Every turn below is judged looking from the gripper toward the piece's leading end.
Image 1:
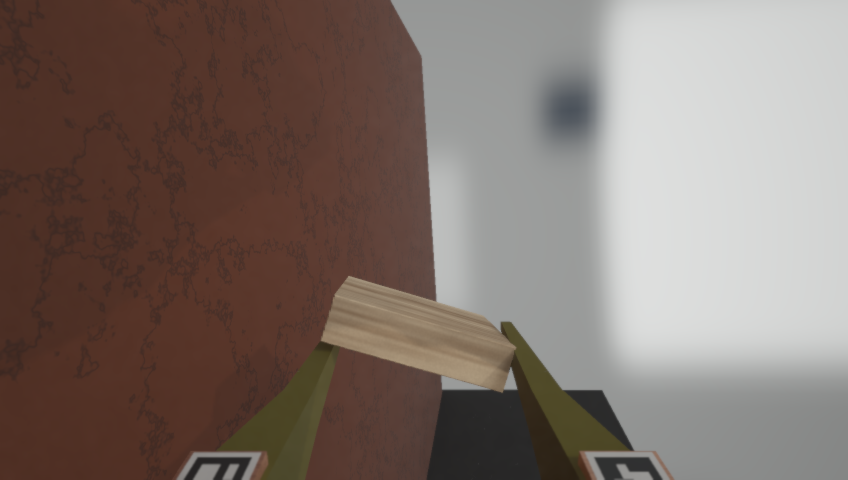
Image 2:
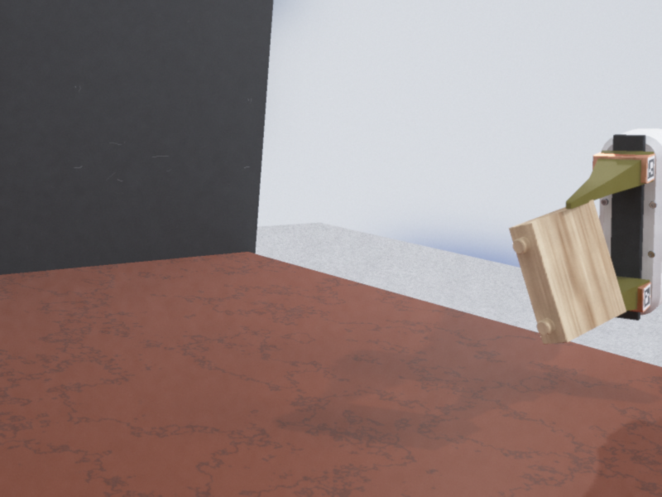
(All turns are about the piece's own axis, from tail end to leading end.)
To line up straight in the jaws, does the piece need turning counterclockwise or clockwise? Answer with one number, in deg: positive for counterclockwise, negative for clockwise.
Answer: 17
